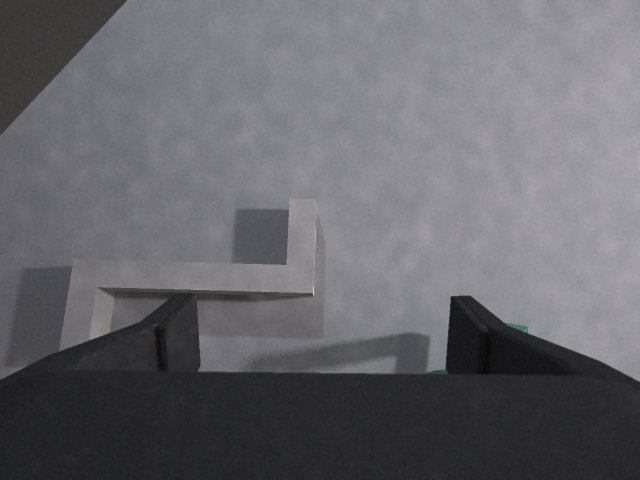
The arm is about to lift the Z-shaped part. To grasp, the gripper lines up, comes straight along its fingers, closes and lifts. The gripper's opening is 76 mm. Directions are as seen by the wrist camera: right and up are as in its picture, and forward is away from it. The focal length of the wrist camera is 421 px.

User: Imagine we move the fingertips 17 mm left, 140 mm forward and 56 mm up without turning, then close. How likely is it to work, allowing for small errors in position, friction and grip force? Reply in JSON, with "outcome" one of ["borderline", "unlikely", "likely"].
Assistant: {"outcome": "borderline"}
